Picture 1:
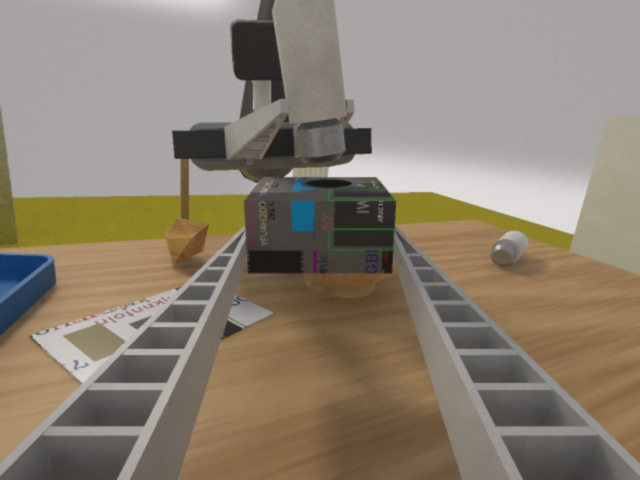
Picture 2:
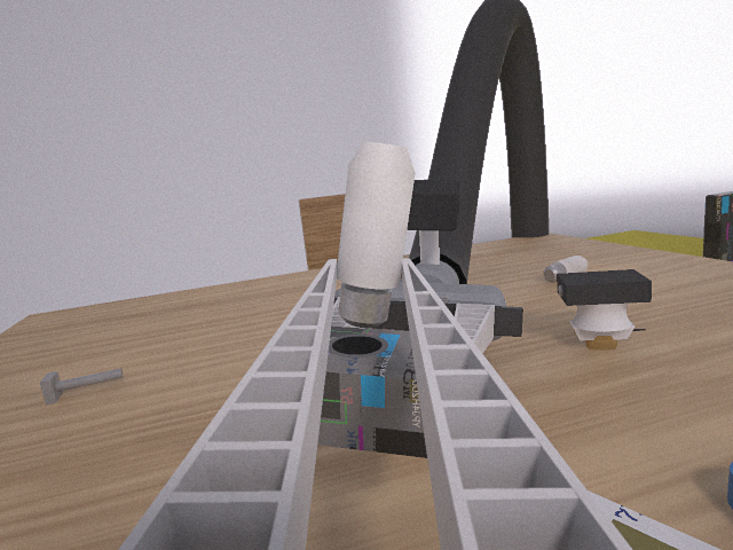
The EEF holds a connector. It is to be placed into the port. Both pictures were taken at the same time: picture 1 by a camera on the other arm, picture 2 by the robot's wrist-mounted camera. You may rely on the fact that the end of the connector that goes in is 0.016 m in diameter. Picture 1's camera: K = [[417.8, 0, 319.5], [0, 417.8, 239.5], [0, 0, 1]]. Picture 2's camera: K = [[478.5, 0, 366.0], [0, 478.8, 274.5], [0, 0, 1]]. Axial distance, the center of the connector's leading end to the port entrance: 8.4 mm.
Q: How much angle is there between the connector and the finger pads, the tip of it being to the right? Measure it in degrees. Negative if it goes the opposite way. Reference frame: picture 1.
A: 8

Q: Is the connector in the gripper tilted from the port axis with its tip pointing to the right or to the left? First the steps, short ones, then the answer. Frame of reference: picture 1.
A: Tip at (323, 159)
30 mm back along its center line: (311, 69)
If it were straight, that would be at (324, 68)
The difference has a component of 12.4 px to the left
At about 3.01 px/mm, that's 12.4 / 3.01 = 4.1 mm
Its back end leans asin(4.1 / 30) = 8° that way, so its tip points to the right
So: Right

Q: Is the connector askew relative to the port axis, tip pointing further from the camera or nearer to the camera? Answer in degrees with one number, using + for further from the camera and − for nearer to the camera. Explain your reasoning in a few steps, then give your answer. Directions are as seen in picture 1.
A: If it were straight, the connector would be seen about 83° from end-on
It's seen about 82° from end-on
Its back end leans 83 - 82 = 1° nearer to the camera, so its tip points further from the camera
So: 1
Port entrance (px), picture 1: (329, 183)
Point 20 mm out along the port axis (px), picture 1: (329, 125)
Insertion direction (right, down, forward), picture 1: [0.00, 0.95, 0.31]
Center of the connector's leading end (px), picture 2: (362, 321)
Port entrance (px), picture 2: (357, 345)
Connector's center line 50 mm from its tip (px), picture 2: (382, 163)
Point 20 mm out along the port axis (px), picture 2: (356, 286)
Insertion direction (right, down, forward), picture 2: [0.01, 0.97, 0.23]
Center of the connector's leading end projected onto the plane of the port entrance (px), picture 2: (362, 346)
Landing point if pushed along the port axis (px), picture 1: (323, 183)

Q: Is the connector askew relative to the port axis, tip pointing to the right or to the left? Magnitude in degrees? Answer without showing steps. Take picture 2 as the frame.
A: Left, 8 degrees
